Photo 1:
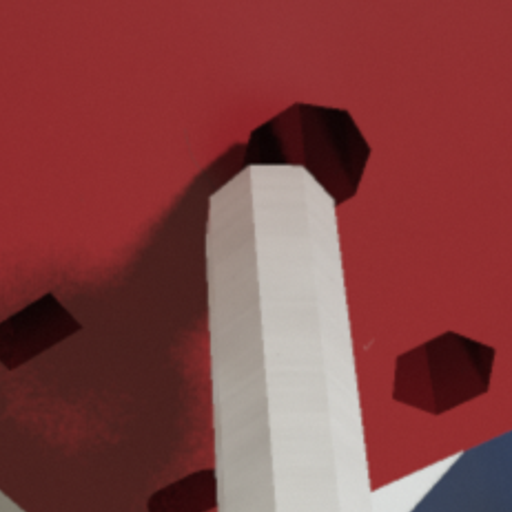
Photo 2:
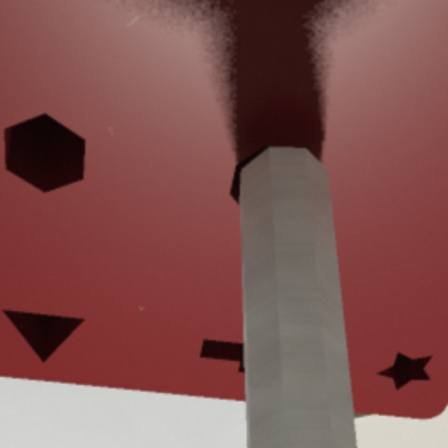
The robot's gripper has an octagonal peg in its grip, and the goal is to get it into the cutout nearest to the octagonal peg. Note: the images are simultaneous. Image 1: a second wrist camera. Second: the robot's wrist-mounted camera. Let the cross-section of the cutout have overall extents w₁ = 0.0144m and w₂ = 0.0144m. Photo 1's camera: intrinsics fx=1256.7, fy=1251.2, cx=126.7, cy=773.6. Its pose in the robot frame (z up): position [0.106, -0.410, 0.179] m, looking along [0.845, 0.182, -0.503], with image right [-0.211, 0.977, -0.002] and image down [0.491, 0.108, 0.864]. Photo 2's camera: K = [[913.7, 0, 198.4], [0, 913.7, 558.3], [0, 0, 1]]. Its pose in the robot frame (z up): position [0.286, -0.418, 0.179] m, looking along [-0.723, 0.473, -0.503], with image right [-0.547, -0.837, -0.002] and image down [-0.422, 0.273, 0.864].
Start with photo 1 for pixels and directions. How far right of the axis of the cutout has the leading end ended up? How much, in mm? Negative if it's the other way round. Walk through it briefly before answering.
Leading end at (268, 221), cutout at (304, 164)
Gap along the axis ≈ 6.7 mm
Pushed straight in, it lands at (265, 185)
Its miss has a component of 41.0 px left
Scale that way ≈ 8.57 px/mm
Offset = 41.0 / 8.57 = 4.8 mm
=> -4.8

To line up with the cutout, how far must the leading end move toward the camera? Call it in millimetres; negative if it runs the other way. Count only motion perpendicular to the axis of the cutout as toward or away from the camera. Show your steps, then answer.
Photo 1: leading end at (268, 221), cutout at (304, 164)
Photo 2: leading end at (283, 185), cutout at (273, 185)
Let g be the gap along the axis, d the offset away from photo 1's camera, and s the offset to the right in photo 1
s ≈ -4.8 mm
In photo 1 it looks 5.3 mm out along the axis: 0.57 g + 0.82 d + 0.02 s = 5.3
In photo 2 it looks 0.3 mm out along the axis: 0.61 g - 0.51 d + 0.6 s = 0.3
Solving: g = 6.8 mm, d = 1.9 mm
=> 1.9
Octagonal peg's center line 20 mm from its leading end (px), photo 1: (278, 338)
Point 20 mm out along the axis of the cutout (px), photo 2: (277, 265)
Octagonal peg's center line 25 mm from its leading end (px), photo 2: (290, 293)
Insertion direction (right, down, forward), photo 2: [0.00, -0.86, 0.50]
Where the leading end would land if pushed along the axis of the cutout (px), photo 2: (281, 159)
